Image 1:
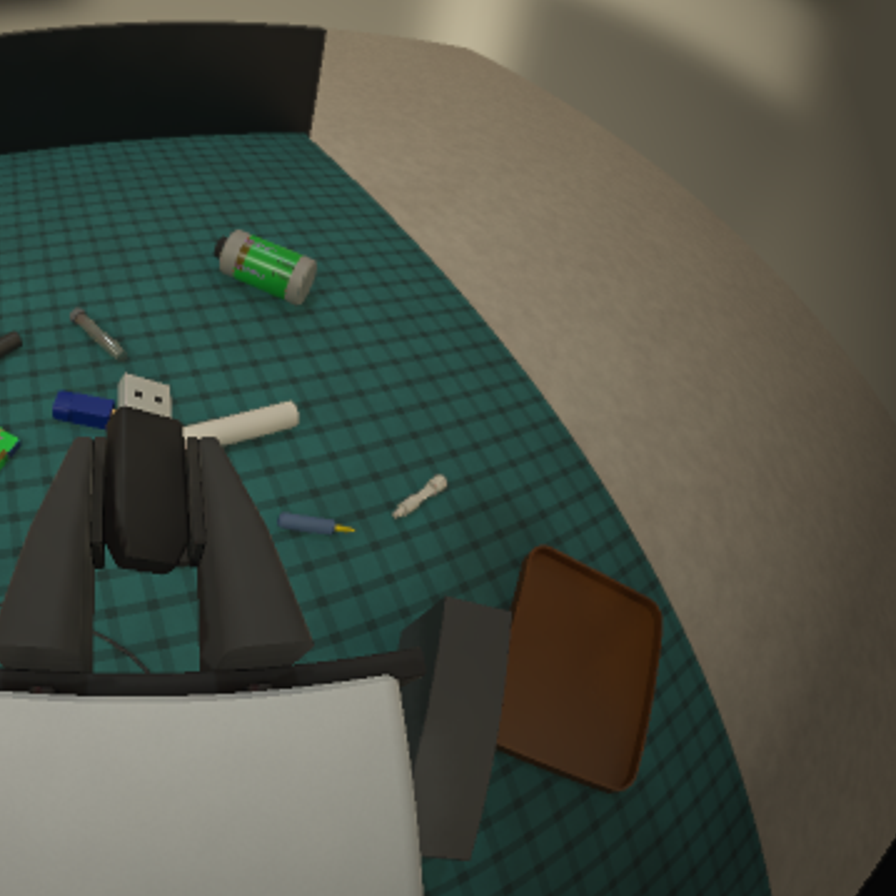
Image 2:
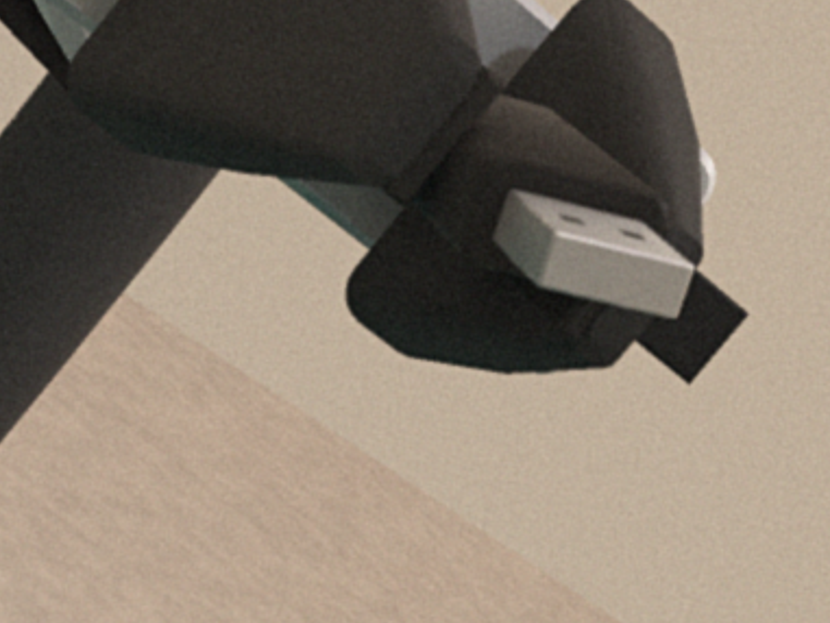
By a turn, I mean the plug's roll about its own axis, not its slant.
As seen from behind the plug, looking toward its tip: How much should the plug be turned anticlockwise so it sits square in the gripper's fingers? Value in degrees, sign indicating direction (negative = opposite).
23

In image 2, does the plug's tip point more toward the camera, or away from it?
toward

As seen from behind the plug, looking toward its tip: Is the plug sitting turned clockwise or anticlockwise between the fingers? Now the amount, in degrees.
23° clockwise
